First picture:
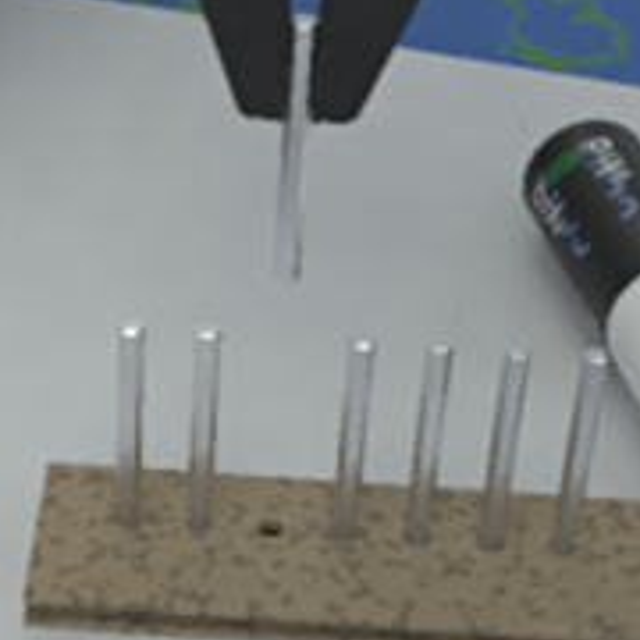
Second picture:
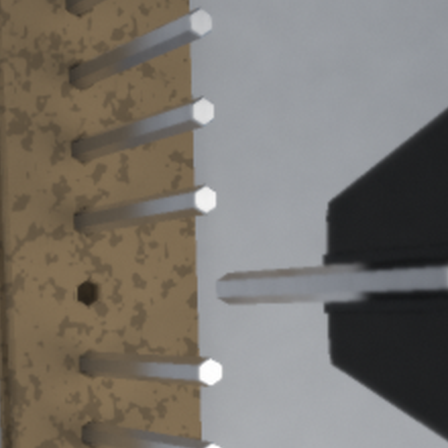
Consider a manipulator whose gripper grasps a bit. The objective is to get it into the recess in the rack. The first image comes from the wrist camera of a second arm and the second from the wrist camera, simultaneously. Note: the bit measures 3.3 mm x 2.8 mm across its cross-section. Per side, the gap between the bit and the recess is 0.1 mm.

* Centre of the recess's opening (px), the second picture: (89, 293)
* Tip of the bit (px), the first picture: (286, 277)
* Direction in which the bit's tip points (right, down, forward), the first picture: [-0.01, 0.83, 0.56]
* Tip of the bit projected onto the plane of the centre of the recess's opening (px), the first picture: (268, 517)
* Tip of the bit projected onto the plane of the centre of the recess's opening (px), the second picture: (76, 296)
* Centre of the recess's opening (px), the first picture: (271, 527)
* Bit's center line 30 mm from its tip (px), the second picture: (428, 278)
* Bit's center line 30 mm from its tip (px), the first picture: (302, 52)
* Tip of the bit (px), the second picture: (227, 288)
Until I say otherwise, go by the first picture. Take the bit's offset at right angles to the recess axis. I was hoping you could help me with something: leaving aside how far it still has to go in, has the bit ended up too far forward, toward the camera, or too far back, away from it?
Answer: back
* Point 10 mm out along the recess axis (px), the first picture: (275, 466)
